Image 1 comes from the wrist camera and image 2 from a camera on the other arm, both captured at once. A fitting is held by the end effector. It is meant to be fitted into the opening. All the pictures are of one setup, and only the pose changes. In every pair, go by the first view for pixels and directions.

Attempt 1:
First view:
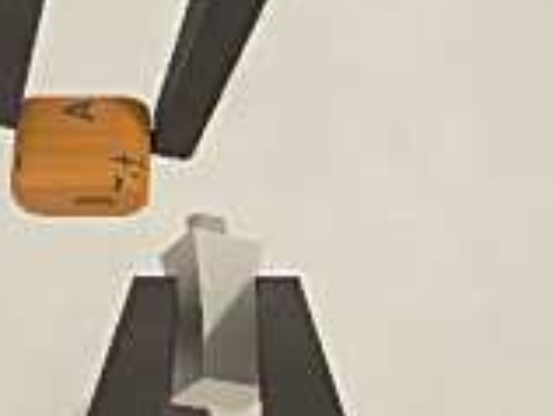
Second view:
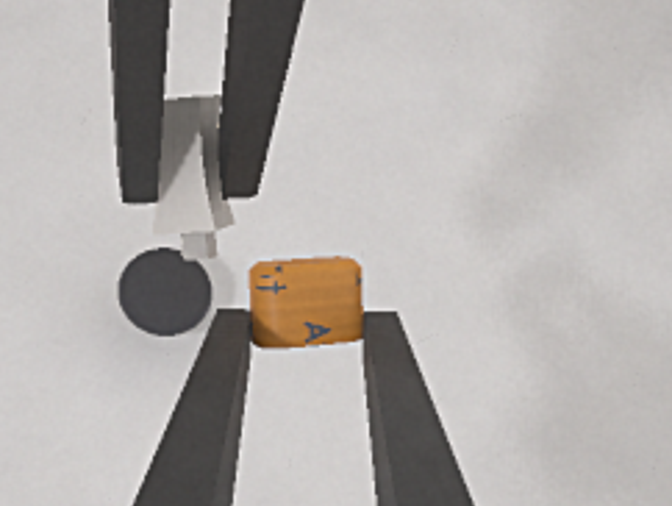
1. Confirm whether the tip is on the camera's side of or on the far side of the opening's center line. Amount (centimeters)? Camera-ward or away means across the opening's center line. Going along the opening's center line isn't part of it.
0.16 cm to the far side
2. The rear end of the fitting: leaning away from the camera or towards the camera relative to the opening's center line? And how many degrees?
1 deg towards
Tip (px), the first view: (209, 218)

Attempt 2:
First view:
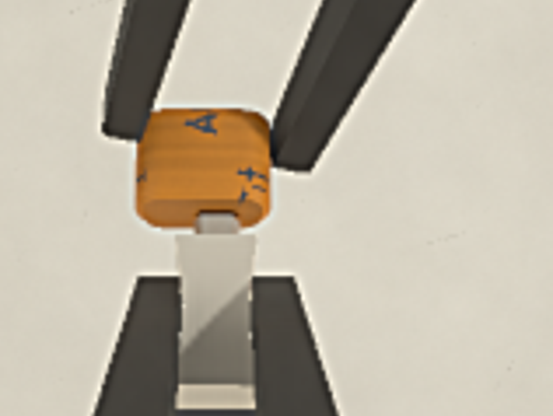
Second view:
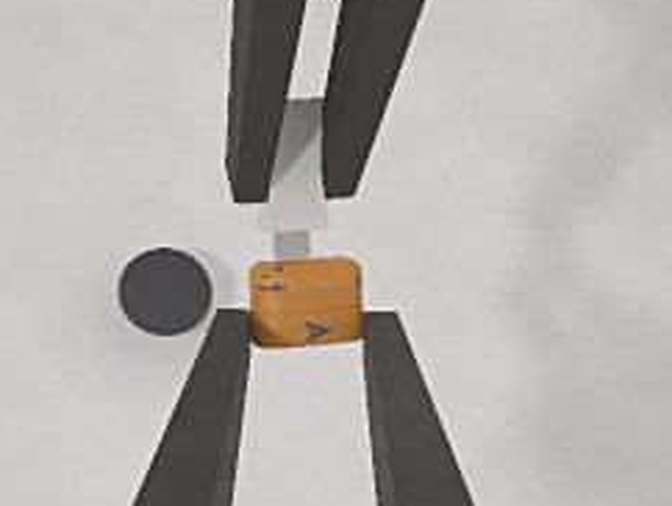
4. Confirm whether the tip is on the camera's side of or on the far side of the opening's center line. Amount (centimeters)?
0.00 cm
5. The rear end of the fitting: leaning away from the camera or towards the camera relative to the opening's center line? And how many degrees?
0 deg
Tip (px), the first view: (216, 217)
